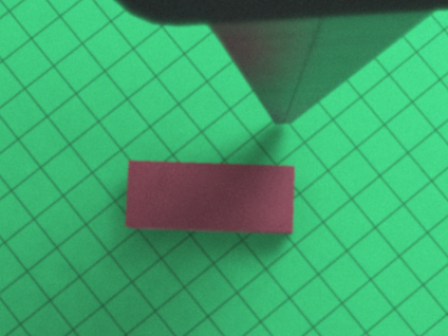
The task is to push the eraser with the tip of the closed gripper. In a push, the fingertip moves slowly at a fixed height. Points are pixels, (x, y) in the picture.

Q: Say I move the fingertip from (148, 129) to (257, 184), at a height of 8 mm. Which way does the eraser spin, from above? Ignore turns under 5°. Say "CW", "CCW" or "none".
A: CW

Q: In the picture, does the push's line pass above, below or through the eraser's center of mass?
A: Above it

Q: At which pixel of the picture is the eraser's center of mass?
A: (212, 198)

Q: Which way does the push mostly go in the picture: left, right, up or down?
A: right
